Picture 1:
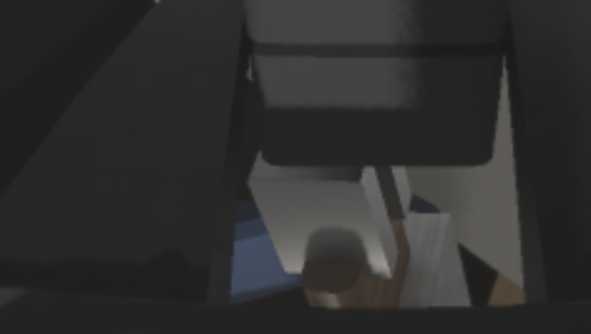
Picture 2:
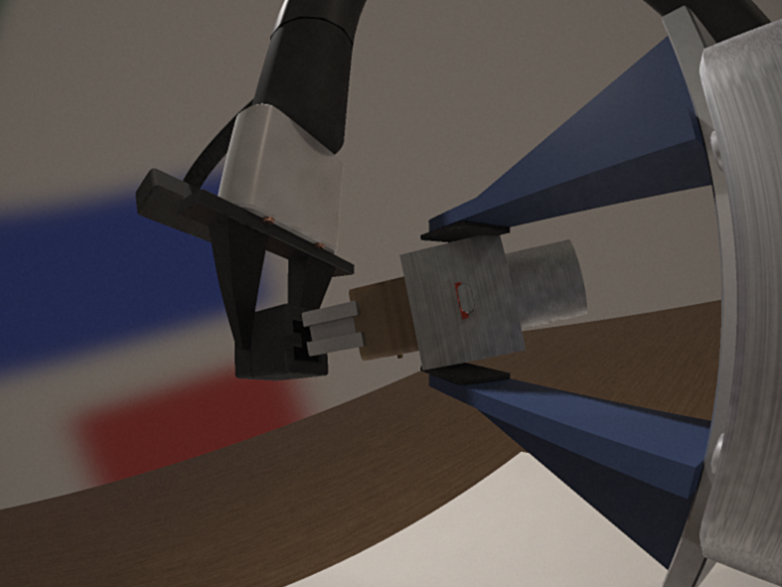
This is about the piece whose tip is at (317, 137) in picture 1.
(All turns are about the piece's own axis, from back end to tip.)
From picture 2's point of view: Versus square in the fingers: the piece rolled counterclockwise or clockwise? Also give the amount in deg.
Clockwise, 3°
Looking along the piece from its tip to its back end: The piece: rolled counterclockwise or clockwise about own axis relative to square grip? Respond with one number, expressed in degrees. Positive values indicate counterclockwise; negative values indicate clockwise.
3
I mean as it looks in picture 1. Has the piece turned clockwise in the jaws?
No
